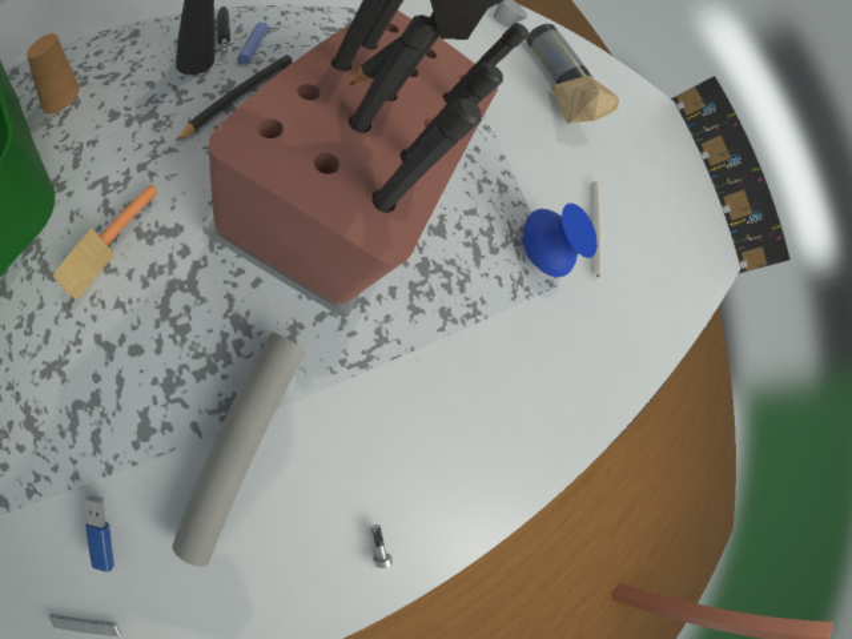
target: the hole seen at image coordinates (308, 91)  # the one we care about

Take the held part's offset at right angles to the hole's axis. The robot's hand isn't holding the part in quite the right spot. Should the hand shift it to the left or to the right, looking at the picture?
It should shift it to the left.
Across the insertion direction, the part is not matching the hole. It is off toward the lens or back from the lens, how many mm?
Back from the lens, 4.0 mm.
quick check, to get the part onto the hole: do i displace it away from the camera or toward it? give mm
toward the camera, 4.0 mm
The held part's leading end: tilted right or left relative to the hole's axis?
left
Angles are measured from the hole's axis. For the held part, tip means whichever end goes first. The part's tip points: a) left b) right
a
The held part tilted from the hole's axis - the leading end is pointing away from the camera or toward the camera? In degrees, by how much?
away, 6°
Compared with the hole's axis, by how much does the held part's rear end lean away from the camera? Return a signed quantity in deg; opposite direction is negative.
-6
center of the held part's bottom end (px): (350, 84)
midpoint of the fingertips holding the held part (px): (453, 21)
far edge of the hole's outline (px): (312, 84)
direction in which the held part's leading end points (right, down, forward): [-0.72, 0.00, 0.70]
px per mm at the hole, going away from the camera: 1.9
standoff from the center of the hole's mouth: 0.63 cm
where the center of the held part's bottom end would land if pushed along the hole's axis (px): (344, 96)
